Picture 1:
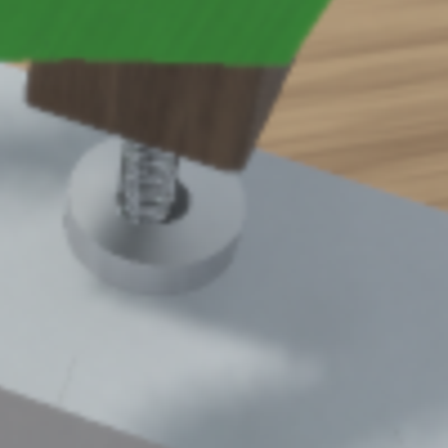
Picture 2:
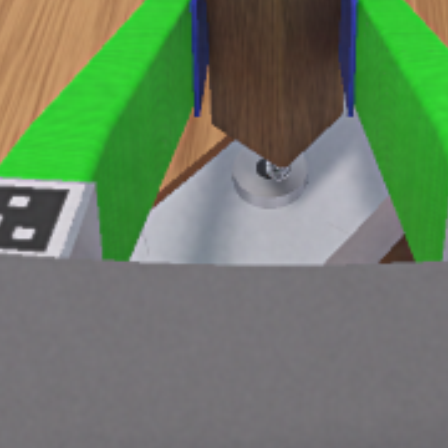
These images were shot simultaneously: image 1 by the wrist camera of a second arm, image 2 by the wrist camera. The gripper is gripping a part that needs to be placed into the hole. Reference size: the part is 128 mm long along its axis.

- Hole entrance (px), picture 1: (156,197)
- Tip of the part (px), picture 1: (142,204)
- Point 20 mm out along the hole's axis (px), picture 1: (180,67)
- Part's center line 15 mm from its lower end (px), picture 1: (159,104)
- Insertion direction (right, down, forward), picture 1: [-0.06, 0.64, 0.76]
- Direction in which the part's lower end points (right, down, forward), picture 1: [-0.06, 0.66, 0.74]
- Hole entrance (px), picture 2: (270,167)
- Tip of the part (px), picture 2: (278,171)
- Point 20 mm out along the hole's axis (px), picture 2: (270,116)
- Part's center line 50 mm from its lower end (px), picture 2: (274,25)
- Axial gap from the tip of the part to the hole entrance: 2 mm
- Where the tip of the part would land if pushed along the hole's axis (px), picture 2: (278,176)
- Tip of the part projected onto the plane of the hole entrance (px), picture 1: (140,217)
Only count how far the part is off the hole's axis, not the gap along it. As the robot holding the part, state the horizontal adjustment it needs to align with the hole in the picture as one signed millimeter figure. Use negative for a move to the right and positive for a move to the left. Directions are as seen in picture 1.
-1 mm
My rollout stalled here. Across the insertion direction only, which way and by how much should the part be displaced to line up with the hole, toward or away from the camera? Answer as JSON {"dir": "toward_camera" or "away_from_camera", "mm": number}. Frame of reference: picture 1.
{"dir": "away_from_camera", "mm": 3}
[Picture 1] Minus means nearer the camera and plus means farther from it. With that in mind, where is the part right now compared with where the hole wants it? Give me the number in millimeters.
-3 mm
